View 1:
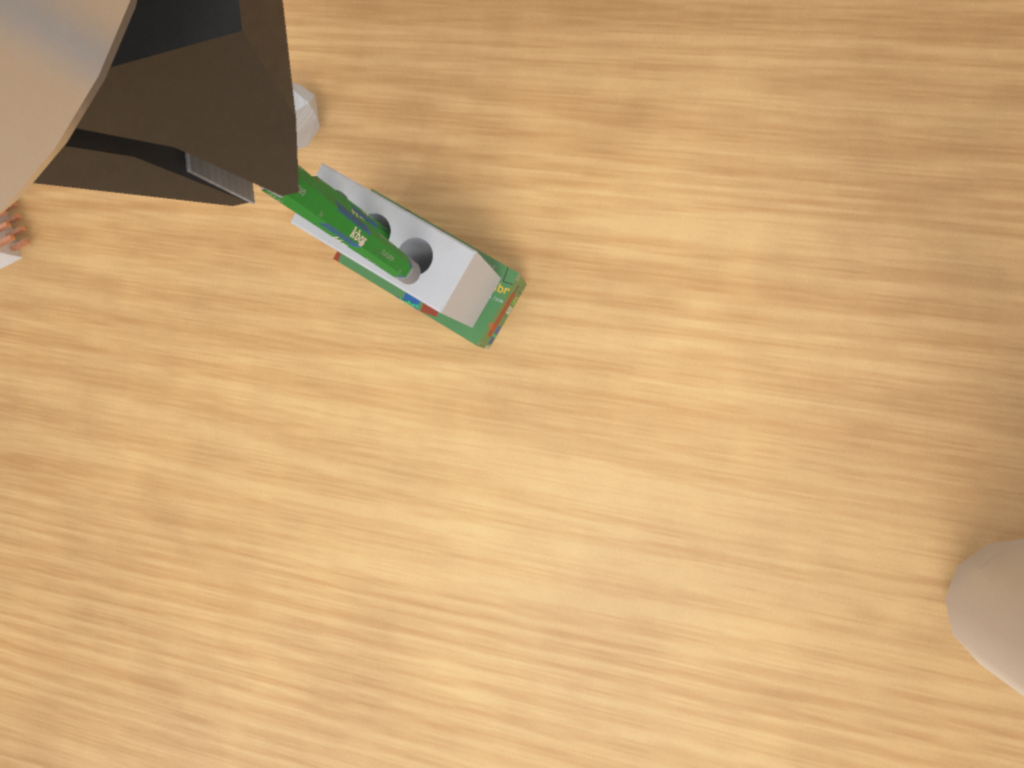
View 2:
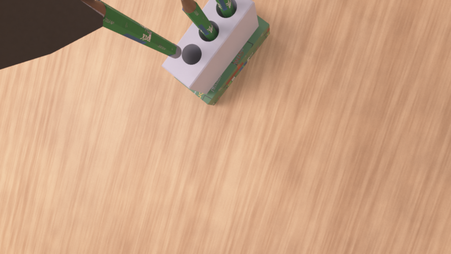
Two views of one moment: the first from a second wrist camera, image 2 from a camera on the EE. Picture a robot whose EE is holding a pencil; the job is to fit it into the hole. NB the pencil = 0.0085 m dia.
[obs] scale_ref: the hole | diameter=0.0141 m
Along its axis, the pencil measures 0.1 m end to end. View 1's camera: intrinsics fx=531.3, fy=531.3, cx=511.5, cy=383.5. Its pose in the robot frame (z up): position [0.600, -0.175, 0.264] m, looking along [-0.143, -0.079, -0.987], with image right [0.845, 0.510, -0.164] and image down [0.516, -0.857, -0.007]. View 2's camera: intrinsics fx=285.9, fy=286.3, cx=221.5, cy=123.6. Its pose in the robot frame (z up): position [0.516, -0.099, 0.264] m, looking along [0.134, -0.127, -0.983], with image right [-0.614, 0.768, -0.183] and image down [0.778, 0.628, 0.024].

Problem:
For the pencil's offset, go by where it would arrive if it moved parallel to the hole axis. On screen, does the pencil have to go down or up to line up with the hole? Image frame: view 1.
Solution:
Up
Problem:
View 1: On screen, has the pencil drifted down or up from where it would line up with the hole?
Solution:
Down
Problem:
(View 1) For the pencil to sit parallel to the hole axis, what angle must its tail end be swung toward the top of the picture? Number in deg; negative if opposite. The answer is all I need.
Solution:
-0.8
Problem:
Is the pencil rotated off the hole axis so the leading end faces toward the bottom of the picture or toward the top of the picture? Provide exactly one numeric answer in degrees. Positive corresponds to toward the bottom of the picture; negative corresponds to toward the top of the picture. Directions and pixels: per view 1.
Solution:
0.8
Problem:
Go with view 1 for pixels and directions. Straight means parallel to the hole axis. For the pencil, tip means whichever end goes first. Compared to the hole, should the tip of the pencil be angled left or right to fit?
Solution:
Right.
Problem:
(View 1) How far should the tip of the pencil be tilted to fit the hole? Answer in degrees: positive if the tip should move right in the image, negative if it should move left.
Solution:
+2.7°
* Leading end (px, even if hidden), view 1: (409, 273)
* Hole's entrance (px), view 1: (414, 256)
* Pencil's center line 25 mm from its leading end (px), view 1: (384, 254)
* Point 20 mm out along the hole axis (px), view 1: (394, 241)
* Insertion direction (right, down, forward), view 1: [0.16, 0.01, 0.99]
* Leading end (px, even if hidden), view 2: (175, 52)
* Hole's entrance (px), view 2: (191, 54)
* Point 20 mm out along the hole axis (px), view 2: (182, 47)
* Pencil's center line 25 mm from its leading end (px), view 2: (161, 44)
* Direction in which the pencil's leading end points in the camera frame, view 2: [0.18, -0.07, 0.98]
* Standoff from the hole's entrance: 8.5 mm
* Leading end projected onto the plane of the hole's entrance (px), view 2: (180, 55)
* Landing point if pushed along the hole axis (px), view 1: (417, 278)
